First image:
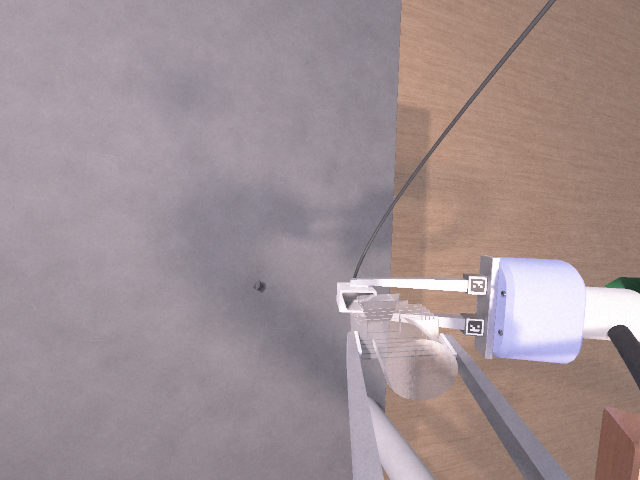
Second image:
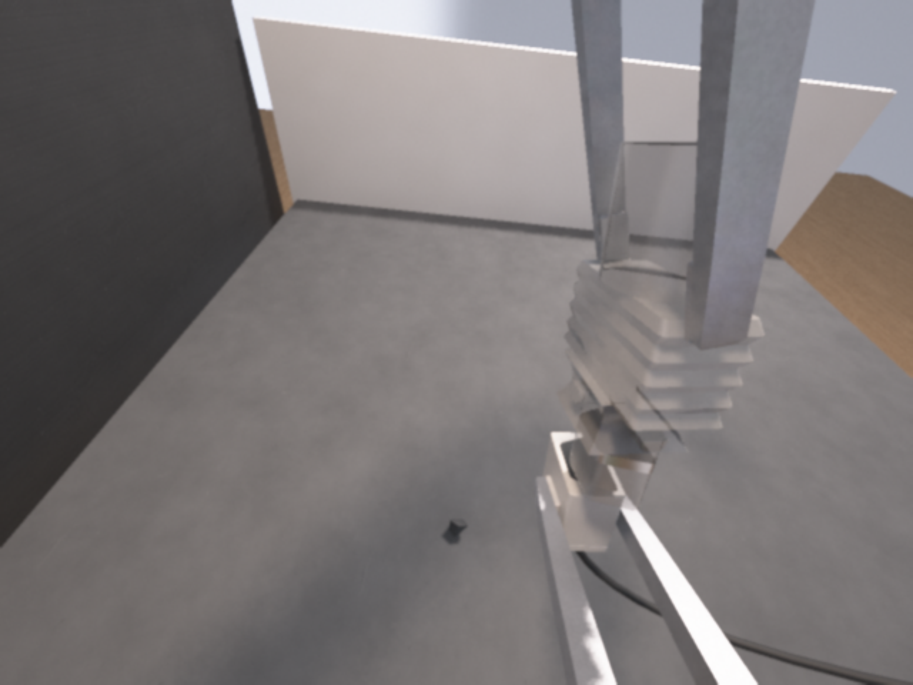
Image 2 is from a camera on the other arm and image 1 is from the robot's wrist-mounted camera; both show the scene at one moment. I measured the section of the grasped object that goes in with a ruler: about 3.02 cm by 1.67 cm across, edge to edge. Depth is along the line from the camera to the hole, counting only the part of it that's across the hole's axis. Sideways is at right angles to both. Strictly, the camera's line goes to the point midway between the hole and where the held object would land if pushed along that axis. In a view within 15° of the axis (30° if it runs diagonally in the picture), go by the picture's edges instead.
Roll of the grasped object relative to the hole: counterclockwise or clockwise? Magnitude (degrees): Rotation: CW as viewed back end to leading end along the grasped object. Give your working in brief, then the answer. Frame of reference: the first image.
Across its leading end, its midline runs from [357, 304] to [388, 302]
Matched to the hole, that would run from [357, 302] to [388, 303]
So it's rolled about 5° counterclockwise
Answer: 5° counterclockwise

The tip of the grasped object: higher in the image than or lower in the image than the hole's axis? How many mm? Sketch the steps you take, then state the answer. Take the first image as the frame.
Leading end at [373, 303], hole at [358, 301]
Gap along the axis ≈ 4.3 mm
Pushed straight in, it lands at [372, 301]
Its miss has a component of 0.1 px down in the image
Scale that way ≈ 1.05 px/mm
Offset = 0.1 / 1.05 = 0.1 mm
Answer: 0.1 mm lower
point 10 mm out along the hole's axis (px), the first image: [359, 305]
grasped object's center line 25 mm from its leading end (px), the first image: [379, 312]
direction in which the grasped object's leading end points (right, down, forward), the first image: [-0.01, -0.06, 1.00]
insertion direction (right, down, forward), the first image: [-0.01, -0.06, 1.00]
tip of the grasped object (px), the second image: [598, 478]
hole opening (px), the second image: [584, 460]
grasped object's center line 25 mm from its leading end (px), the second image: [613, 425]
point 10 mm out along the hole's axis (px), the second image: [589, 442]
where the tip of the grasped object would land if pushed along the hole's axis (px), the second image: [595, 486]

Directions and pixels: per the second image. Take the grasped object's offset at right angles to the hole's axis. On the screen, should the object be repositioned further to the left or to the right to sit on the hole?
It should be repositioned further to the left.

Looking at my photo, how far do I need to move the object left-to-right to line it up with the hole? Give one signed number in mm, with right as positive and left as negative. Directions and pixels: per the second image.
-6.2 mm
